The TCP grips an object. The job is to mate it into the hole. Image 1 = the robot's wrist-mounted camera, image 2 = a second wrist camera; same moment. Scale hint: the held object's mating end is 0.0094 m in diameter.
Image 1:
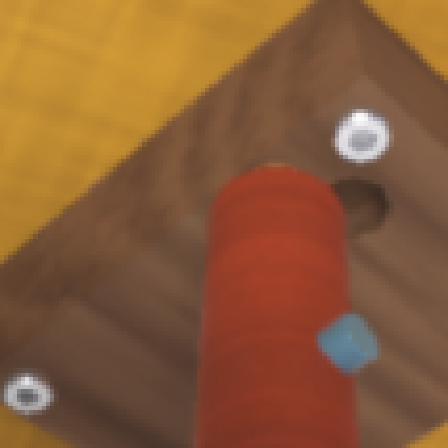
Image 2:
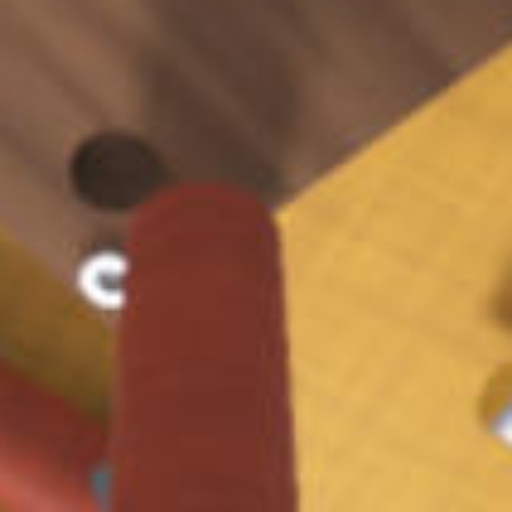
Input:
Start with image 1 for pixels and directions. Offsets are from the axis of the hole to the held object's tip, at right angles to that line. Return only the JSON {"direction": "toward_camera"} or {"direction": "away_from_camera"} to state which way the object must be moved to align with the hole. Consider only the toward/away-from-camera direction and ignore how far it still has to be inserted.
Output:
{"direction": "away_from_camera"}
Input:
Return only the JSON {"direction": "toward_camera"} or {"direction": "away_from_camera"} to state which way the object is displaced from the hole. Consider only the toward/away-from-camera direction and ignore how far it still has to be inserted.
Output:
{"direction": "toward_camera"}
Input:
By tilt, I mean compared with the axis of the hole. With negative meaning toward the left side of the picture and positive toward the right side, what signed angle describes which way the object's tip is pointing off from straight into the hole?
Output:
+5°
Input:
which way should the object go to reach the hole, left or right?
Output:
right
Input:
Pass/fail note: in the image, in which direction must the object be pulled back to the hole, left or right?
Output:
Right
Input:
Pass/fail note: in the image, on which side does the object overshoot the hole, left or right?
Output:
Left
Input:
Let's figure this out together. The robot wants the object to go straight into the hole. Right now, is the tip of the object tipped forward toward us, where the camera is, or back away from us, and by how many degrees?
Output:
Back away from us, 4 degrees.
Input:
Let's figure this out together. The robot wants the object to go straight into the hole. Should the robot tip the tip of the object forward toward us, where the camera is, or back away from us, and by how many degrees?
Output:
Forward toward us, 4 degrees.
